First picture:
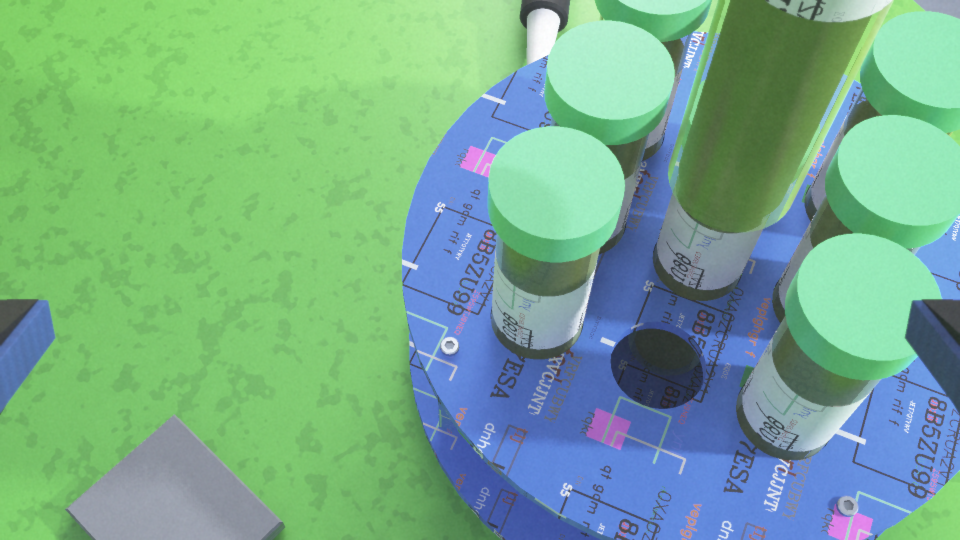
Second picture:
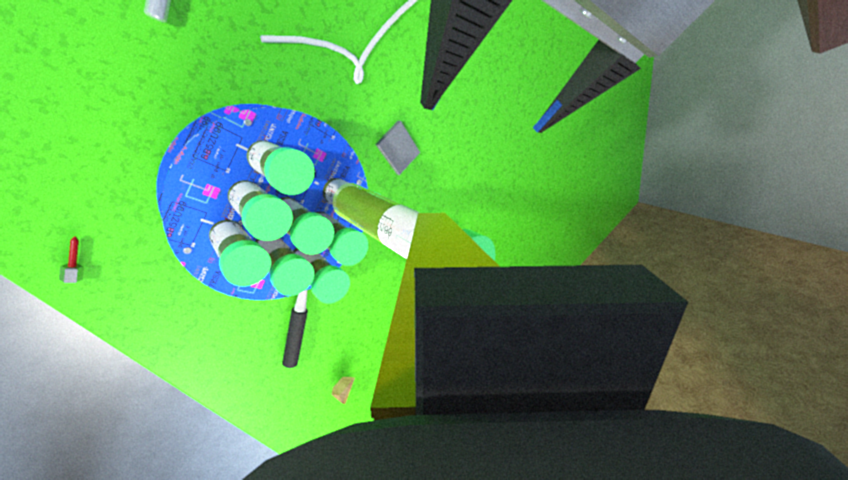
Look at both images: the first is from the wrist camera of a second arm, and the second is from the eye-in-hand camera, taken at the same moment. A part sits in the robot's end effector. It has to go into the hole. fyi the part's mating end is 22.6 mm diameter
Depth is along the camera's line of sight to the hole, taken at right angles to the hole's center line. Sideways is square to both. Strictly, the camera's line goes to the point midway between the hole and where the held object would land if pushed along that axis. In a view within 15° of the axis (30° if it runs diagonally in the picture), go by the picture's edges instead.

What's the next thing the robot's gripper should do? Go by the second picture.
It's lined up and straight, so guide it straight in.

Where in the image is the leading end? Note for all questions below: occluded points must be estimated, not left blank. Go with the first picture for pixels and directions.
(730, 181)

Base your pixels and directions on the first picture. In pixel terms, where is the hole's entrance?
(658, 364)

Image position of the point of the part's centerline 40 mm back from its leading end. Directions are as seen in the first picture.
(791, 26)

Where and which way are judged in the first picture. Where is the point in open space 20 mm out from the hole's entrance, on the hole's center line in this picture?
(672, 327)

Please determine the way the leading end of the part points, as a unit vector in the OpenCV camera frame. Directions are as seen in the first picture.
[-0.02, 0.49, 0.87]

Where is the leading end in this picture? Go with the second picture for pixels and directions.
(348, 200)

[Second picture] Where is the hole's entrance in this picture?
(302, 175)

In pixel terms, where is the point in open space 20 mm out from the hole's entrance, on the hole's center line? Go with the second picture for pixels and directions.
(312, 180)

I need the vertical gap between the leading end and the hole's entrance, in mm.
78.4 mm

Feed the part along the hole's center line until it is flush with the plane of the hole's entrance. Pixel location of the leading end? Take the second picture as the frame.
(302, 175)

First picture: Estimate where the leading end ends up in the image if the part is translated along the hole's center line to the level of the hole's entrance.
(658, 364)

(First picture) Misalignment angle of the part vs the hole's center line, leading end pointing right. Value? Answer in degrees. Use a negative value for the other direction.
0
